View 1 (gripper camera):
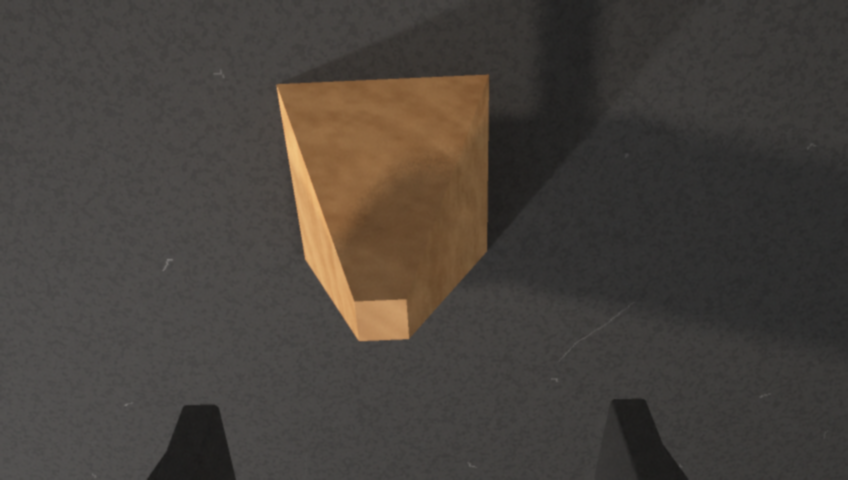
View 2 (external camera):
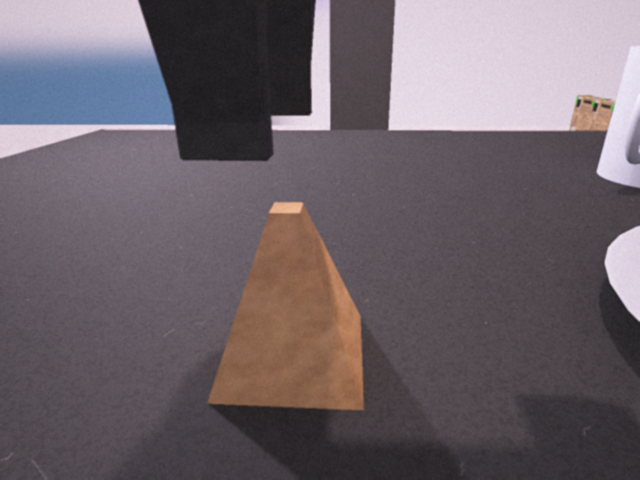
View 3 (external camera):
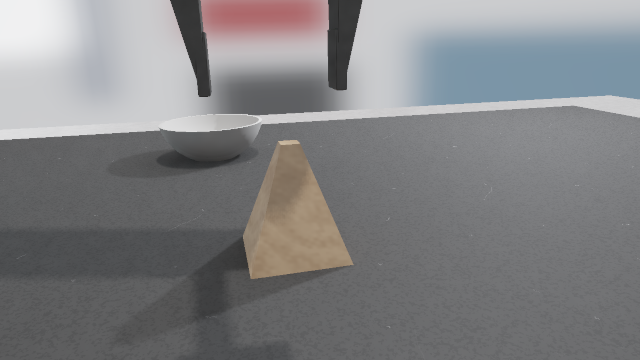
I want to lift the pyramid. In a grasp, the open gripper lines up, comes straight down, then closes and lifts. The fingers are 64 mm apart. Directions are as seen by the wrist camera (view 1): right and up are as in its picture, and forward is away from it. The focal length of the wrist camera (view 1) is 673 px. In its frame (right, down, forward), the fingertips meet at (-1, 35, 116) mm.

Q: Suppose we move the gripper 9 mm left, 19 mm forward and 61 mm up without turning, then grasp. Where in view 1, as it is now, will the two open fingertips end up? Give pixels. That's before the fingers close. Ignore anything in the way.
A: (213, 112) and (532, 110)

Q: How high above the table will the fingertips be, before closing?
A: 42 mm

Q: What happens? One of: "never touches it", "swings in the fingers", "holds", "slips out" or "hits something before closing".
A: never touches it

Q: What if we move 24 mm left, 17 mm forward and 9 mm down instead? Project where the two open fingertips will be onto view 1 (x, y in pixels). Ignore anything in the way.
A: (134, 462) and (459, 457)

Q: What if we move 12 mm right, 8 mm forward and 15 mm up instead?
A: (309, 349) and (657, 344)
